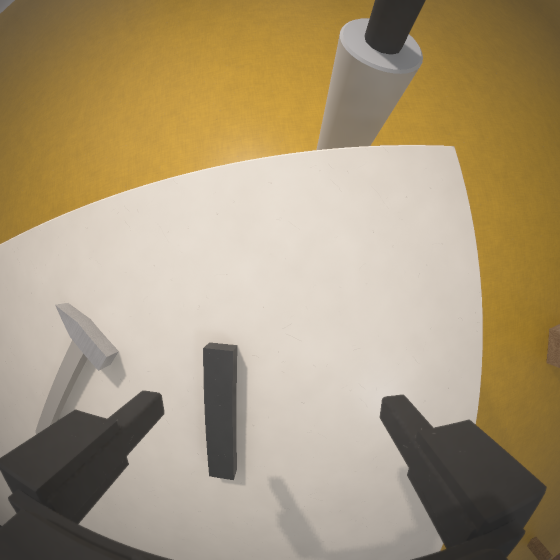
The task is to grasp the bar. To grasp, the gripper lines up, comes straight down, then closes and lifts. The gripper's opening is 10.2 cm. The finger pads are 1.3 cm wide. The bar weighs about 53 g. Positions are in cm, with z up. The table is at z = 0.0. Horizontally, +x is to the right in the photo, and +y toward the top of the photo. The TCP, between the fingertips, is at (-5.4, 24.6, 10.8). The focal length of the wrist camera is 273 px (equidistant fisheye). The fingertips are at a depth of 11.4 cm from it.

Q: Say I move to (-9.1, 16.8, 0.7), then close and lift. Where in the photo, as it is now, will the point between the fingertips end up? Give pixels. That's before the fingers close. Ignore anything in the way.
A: (238, 429)

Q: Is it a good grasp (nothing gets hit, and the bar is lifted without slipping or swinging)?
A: Yes.

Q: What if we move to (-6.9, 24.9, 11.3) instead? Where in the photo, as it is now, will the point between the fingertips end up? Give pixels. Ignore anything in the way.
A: (234, 410)

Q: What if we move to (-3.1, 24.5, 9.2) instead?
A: (318, 398)
